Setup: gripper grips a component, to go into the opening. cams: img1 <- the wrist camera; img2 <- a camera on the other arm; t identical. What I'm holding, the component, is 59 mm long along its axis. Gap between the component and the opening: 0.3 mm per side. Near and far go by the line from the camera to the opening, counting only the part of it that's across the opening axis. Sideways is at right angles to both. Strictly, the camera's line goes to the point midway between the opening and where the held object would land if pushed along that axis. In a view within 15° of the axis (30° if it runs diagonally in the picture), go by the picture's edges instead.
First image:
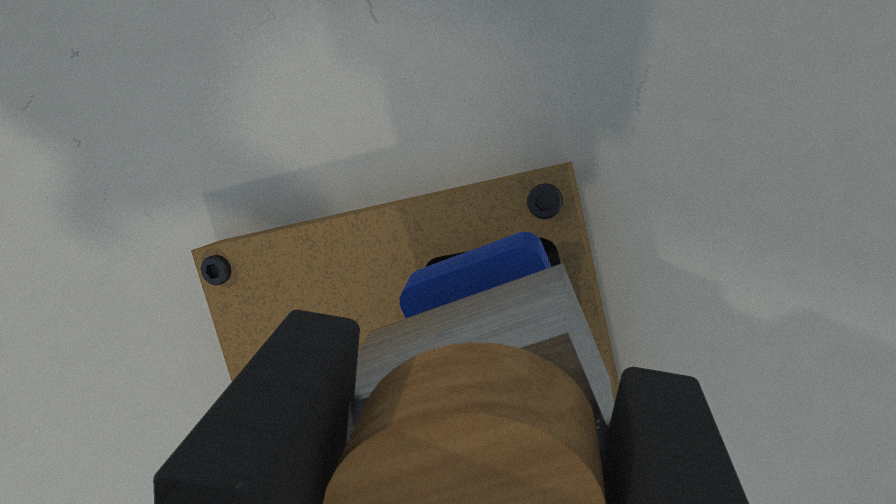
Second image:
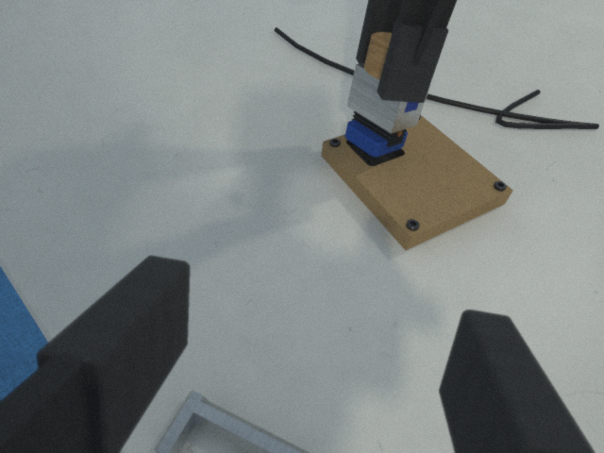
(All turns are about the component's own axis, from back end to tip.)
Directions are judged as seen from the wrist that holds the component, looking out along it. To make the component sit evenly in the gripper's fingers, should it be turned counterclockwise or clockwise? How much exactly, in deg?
31° clockwise

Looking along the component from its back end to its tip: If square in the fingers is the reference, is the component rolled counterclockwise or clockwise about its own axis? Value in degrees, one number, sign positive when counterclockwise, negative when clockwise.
31
